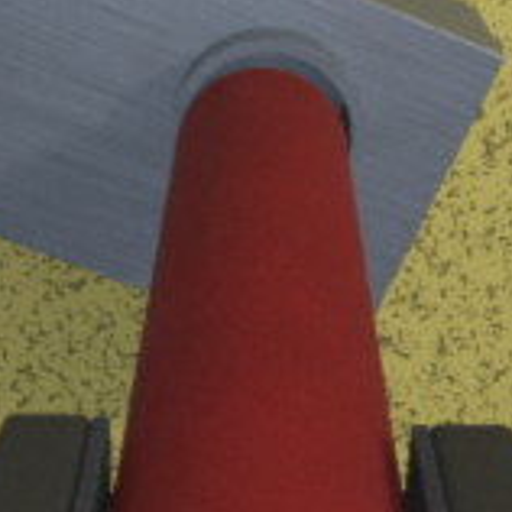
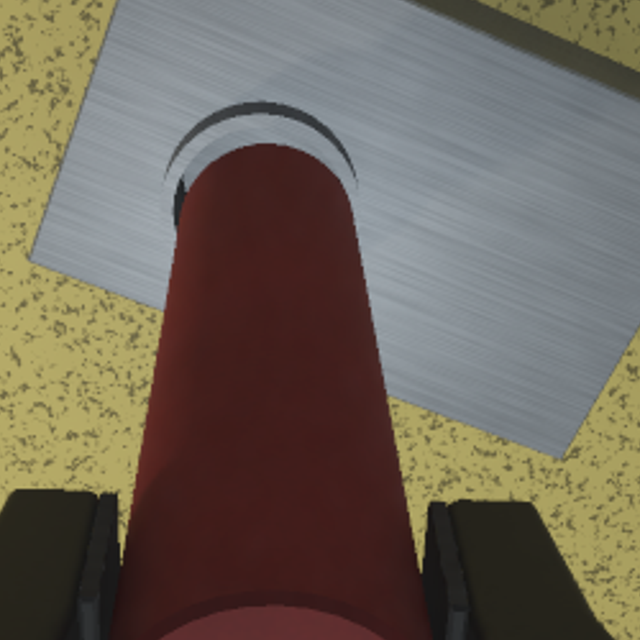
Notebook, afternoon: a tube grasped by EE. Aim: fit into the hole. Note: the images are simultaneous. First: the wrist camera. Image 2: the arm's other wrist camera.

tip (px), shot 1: [261, 150]
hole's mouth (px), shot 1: [267, 136]
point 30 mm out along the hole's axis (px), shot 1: [268, 202]
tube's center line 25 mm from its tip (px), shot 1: [260, 209]
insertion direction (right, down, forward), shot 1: [0.00, -0.48, 0.88]
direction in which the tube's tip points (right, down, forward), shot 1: [0.01, -0.49, 0.87]
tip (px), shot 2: [266, 229]
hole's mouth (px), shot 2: [260, 214]
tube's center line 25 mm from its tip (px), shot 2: [267, 287]
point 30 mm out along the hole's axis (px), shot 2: [259, 282]
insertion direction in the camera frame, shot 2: [0.00, -0.47, 0.88]
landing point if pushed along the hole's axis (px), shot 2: [266, 214]
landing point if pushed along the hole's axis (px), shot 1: [261, 136]
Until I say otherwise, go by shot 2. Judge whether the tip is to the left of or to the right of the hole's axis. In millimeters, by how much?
1 mm right
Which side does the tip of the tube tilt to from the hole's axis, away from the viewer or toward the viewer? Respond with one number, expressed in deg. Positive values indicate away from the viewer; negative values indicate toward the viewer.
0
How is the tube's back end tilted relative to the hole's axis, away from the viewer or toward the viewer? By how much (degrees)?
0°
